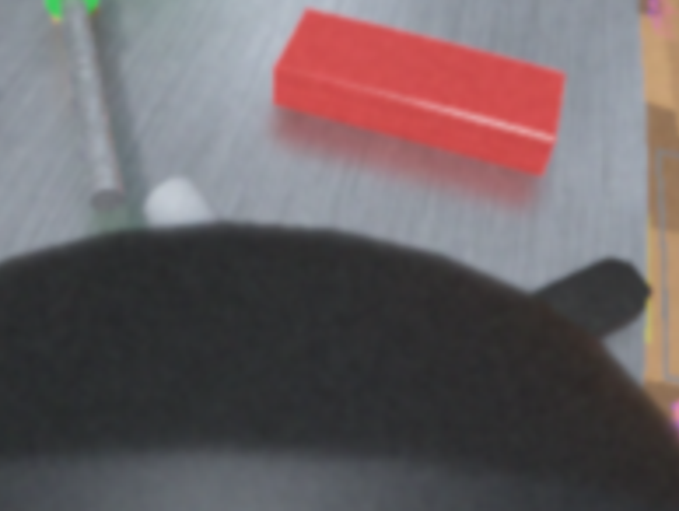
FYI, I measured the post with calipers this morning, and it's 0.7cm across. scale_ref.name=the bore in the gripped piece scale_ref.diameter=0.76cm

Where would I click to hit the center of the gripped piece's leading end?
(171, 199)
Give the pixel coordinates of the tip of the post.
(107, 200)
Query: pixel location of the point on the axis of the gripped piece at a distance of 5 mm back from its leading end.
(182, 217)
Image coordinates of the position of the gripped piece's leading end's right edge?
(197, 187)
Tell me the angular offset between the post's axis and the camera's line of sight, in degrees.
50°
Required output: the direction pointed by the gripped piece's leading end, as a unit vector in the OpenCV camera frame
[-0.52, -0.63, 0.58]
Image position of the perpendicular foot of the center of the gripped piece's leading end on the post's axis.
(110, 214)
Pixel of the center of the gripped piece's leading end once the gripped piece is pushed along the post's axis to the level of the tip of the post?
(167, 185)
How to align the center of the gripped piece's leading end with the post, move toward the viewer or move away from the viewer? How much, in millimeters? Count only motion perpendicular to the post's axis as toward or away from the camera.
Away, 0.4 mm
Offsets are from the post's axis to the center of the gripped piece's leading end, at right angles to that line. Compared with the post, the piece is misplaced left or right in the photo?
Right
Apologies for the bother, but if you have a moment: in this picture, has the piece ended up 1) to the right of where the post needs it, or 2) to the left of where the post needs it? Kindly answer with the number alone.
1
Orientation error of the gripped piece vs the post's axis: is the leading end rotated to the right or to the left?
Left
